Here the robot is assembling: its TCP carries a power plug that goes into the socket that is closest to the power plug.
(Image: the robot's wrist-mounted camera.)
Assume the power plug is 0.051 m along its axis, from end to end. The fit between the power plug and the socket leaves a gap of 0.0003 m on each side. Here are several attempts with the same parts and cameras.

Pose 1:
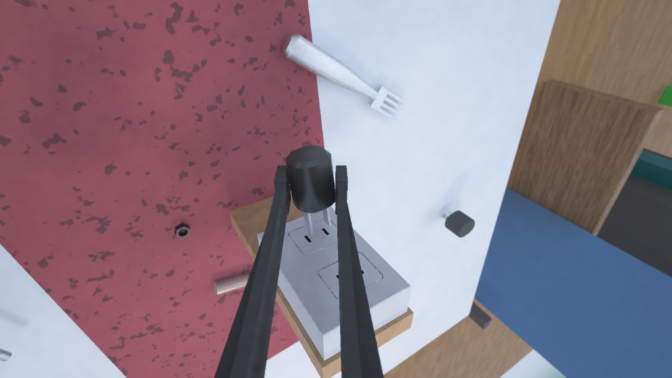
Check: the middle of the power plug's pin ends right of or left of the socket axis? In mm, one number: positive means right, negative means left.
1.6

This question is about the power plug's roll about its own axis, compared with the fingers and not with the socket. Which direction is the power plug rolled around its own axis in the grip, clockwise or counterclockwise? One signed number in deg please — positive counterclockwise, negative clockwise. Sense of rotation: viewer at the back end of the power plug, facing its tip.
30.8

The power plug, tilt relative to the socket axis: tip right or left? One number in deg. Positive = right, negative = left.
4.4

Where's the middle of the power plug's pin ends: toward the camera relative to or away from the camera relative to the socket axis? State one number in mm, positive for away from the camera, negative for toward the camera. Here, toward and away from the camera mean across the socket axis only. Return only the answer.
0.8

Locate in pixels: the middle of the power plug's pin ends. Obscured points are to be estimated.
(318, 227)

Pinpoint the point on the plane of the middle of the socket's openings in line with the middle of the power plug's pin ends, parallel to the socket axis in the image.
(319, 234)

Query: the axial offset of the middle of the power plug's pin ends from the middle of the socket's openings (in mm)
5.5 mm

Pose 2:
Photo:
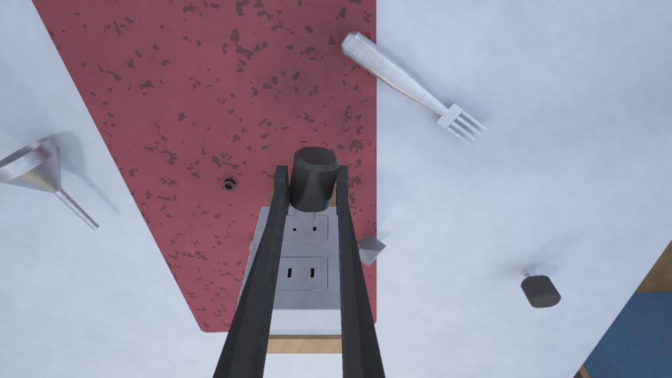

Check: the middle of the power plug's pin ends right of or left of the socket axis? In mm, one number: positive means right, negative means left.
-0.5

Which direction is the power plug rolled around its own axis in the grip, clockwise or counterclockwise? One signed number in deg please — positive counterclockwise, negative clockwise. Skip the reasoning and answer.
16.3

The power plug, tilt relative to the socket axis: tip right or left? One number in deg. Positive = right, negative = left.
-10.7

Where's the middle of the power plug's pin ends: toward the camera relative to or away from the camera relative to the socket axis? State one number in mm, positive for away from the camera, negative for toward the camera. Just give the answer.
-3.2

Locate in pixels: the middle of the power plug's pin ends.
(303, 224)

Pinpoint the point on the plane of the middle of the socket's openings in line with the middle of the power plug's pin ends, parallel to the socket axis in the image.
(304, 230)

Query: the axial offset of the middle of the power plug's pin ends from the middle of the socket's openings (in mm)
5.2 mm

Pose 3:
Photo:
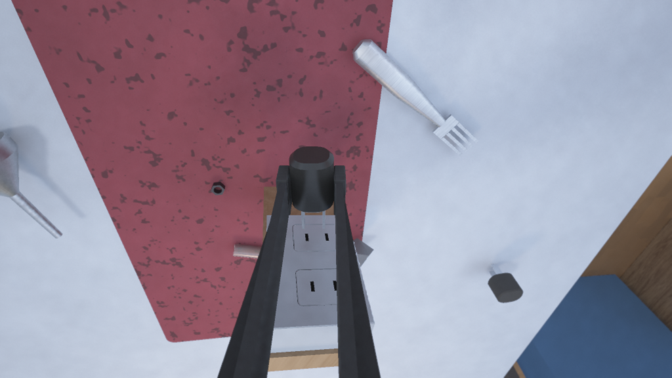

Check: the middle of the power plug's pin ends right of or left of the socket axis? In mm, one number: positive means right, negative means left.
-2.8

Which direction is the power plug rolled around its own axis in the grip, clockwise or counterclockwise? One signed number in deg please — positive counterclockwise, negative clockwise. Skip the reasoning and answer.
0.0

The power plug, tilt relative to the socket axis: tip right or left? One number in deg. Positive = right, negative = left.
6.5

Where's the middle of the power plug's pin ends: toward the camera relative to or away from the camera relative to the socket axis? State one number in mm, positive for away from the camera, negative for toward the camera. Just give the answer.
3.1

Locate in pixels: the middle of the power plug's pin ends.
(313, 225)

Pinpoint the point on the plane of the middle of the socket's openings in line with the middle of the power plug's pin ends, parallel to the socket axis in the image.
(312, 233)

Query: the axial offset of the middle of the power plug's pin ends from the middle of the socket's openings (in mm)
6.5 mm

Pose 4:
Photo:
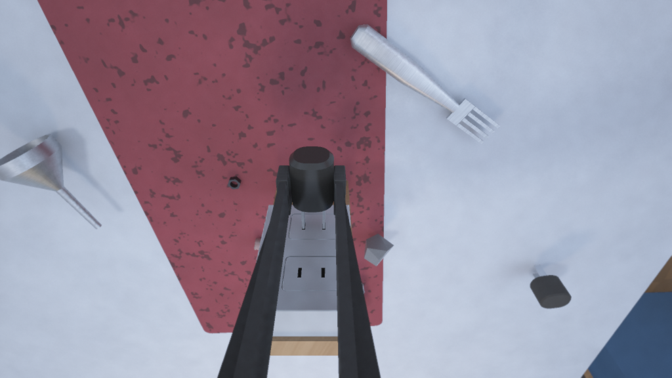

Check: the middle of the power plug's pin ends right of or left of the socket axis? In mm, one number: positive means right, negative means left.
0.0

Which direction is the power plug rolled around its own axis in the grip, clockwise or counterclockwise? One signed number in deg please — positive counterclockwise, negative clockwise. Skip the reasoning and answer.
0.0

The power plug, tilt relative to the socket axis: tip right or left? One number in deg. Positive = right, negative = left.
0.0

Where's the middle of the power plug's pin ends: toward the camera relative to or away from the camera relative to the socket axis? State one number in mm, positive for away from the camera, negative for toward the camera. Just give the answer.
0.0

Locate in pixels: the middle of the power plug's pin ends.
(313, 225)

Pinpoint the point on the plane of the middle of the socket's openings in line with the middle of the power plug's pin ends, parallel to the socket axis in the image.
(313, 225)

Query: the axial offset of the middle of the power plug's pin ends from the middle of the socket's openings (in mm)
0.1 mm

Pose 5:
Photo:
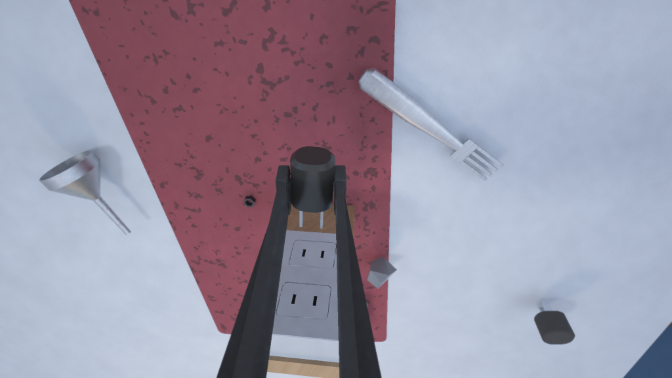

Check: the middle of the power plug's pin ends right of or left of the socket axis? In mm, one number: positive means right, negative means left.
-0.4

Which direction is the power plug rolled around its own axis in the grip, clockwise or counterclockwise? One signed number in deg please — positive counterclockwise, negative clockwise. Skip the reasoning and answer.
-3.2

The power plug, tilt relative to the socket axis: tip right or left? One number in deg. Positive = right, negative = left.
-2.5

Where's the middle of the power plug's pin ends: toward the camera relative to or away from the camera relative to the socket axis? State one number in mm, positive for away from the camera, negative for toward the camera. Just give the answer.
-1.7

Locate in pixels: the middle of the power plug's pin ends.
(311, 224)

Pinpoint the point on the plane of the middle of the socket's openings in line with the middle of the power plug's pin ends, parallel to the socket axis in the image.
(312, 255)

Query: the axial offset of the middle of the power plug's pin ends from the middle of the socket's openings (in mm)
27.7 mm
